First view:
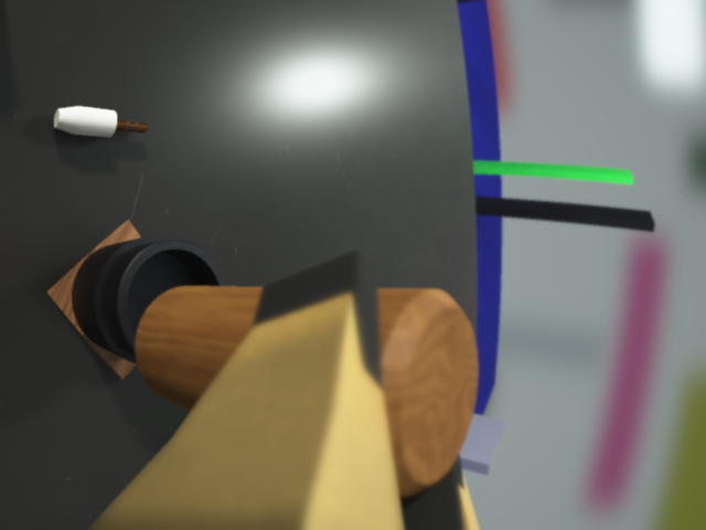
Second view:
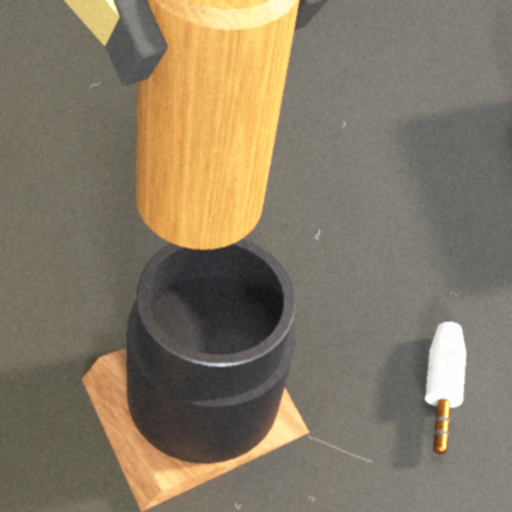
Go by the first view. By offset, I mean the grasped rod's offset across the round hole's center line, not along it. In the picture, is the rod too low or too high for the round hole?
It's too low in the picture.

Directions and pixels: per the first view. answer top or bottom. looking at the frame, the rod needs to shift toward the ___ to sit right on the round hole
top

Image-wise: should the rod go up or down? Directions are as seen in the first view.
Up

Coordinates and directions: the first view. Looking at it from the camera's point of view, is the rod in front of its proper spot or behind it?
front
